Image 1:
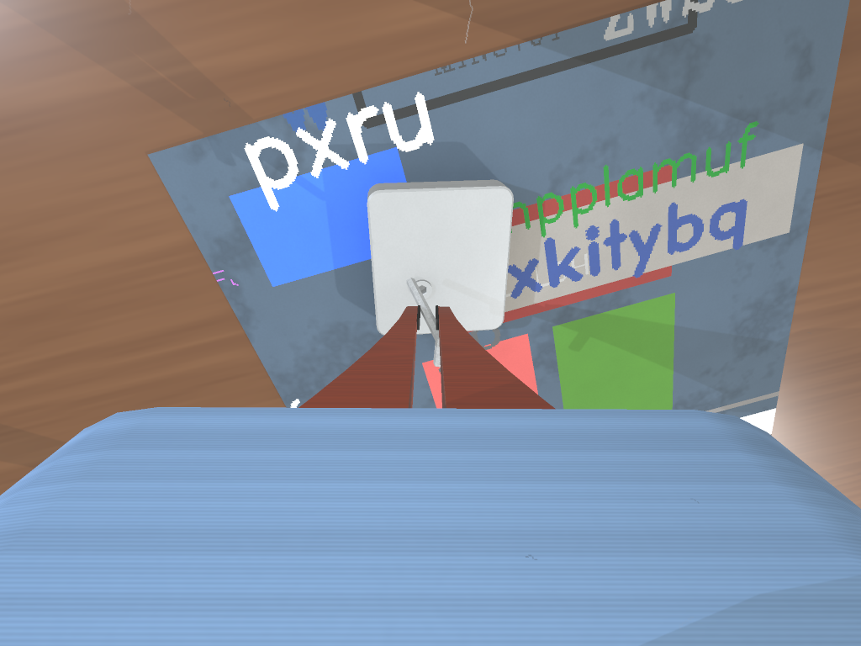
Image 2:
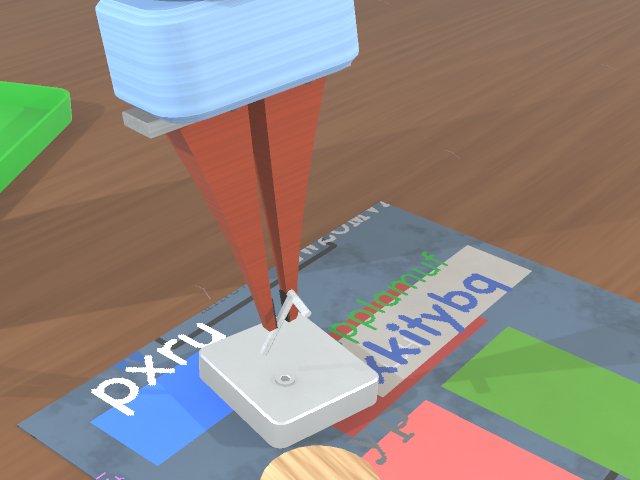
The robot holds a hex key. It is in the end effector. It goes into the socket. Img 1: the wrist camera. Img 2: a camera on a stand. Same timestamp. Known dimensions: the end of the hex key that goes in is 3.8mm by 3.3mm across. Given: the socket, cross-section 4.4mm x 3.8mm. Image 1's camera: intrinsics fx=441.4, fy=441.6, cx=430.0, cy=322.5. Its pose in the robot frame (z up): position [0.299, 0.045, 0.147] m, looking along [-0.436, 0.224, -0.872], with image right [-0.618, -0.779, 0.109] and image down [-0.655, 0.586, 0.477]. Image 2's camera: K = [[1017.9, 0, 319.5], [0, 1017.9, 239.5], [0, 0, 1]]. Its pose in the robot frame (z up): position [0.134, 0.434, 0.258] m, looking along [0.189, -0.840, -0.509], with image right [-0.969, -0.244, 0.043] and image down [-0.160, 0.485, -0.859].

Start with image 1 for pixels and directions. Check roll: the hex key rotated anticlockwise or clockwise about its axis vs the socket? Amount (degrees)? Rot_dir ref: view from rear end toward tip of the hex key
Unclear from this view: somewhere between 21.0° clockwise and 9.0° anticlockwise. I'd look again from closer, or from another side.
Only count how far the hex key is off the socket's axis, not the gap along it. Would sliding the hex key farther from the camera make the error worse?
No
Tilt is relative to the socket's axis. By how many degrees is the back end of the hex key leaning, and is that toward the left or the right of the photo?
11.0°, toward the right.
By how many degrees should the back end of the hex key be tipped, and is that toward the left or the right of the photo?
11.0°, toward the left.
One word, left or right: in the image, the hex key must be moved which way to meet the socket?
right
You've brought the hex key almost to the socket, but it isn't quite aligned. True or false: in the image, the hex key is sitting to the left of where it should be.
True
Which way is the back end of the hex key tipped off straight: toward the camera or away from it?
The back end is tipped away from the camera.
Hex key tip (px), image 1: [410, 280]
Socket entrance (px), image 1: [421, 290]
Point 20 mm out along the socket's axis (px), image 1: [426, 310]
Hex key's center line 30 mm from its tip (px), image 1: [435, 330]
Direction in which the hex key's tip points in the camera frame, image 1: [-0.34, -0.66, 0.67]
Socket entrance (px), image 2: [285, 378]
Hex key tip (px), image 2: [263, 353]
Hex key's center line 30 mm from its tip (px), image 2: [287, 304]
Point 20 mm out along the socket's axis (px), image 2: [286, 342]
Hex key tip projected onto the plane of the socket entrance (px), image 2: [263, 371]
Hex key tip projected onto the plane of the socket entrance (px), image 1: [408, 271]
